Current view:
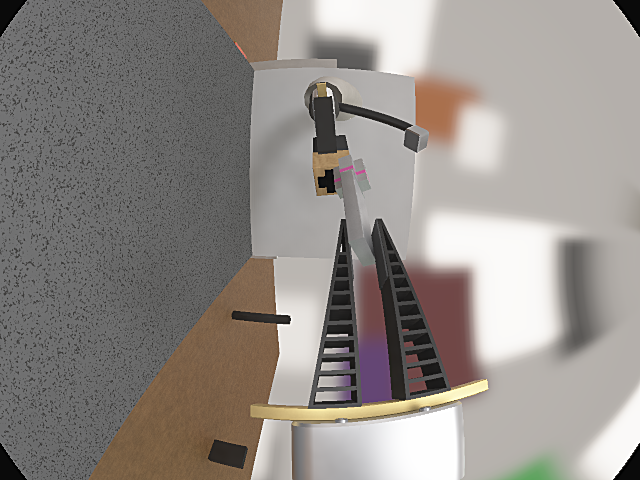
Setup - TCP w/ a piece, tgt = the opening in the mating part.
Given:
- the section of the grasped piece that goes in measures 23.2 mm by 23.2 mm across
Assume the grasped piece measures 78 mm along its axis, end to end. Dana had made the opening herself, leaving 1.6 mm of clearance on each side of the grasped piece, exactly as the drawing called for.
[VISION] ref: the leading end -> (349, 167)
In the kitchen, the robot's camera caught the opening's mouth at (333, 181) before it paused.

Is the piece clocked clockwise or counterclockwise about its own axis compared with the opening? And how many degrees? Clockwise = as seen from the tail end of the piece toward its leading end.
19° counterclockwise
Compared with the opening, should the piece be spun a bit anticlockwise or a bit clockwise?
clockwise
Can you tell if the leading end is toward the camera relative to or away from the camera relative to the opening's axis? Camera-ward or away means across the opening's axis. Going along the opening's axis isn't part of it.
toward
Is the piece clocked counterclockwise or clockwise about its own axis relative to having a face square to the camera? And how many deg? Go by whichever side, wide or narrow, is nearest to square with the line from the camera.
11° counterclockwise
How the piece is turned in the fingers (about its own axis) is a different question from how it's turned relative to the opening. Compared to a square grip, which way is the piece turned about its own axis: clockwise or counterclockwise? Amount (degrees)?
24° counterclockwise
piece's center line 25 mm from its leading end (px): (353, 188)
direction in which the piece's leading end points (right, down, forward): [-0.02, -0.80, 0.60]
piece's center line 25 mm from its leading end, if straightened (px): (353, 188)
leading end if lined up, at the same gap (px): (334, 189)
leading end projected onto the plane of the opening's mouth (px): (348, 159)
